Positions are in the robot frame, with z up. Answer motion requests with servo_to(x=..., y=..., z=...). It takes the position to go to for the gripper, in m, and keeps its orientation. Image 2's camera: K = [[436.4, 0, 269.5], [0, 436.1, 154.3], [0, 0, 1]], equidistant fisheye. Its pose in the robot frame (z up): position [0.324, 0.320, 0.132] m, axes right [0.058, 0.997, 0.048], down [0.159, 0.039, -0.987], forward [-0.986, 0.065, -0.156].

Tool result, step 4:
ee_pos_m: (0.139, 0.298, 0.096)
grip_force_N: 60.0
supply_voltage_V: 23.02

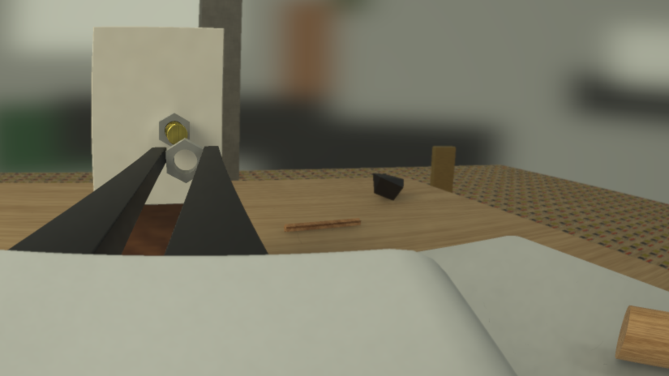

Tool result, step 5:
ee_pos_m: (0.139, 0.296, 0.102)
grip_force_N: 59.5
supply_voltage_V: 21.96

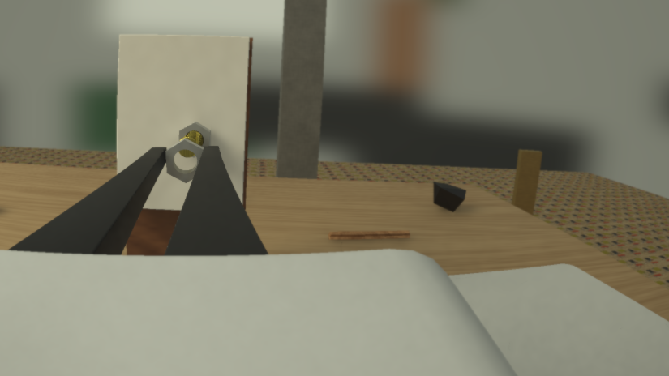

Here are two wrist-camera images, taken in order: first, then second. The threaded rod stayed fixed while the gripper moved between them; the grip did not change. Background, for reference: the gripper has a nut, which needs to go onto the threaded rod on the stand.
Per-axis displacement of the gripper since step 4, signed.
(0.000, -0.002, 0.006)

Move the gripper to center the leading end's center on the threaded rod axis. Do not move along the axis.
servo_to(x=0.139, y=0.295, z=0.105)
